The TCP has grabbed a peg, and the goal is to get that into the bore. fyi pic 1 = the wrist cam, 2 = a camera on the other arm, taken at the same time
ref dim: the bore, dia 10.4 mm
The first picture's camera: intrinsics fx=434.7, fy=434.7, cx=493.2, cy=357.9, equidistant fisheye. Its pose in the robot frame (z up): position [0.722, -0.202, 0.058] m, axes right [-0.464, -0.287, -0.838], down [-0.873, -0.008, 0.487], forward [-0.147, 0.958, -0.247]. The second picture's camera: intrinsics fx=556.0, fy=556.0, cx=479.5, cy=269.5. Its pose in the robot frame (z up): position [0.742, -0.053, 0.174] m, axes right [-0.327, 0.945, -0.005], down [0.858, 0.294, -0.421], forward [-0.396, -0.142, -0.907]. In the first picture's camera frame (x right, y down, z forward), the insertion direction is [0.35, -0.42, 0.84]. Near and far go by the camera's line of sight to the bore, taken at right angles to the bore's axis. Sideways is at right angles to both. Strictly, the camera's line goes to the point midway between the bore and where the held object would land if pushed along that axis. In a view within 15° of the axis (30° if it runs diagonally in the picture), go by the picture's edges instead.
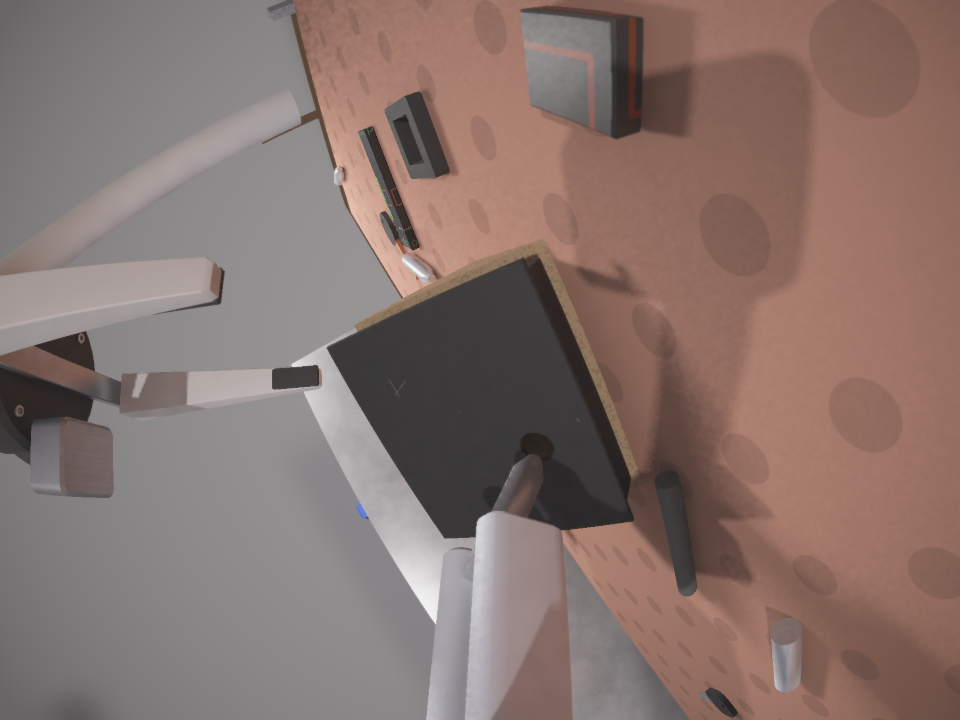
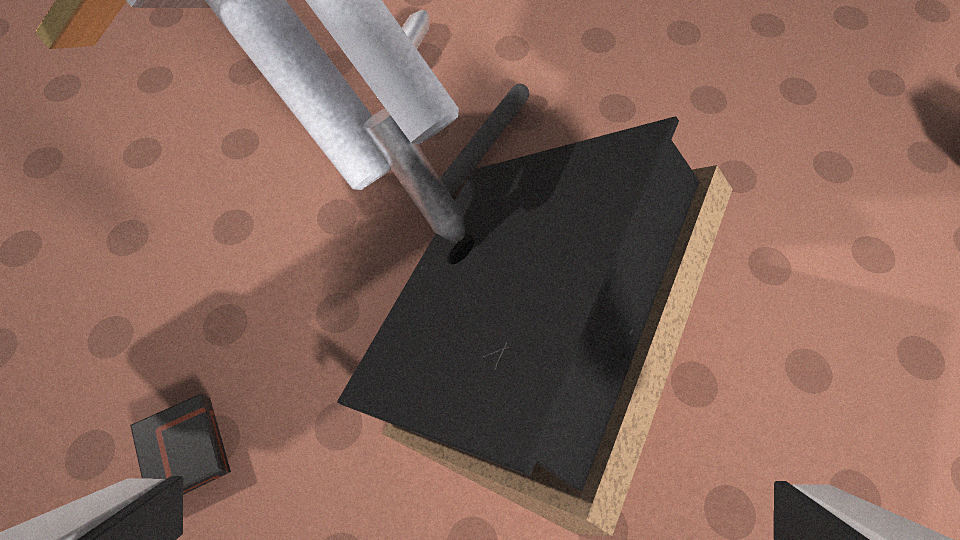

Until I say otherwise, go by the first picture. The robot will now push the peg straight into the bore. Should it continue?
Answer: Not yet. Swing the peg's rear end 13 deg towards the camera, pivoting on its tip. Shift the peg 0.0008 m left and 0.0019 m towards the camera. Then slide it straight in.
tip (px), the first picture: [534, 459]
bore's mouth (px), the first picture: [536, 447]
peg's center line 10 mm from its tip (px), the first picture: [522, 485]
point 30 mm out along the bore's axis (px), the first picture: [503, 517]
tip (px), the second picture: [458, 237]
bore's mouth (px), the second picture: [460, 249]
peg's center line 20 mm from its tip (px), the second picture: [422, 183]
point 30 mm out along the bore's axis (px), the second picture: [386, 182]
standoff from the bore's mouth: 0.0031 m
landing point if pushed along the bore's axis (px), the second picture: [465, 243]
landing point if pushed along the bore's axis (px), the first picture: [537, 453]
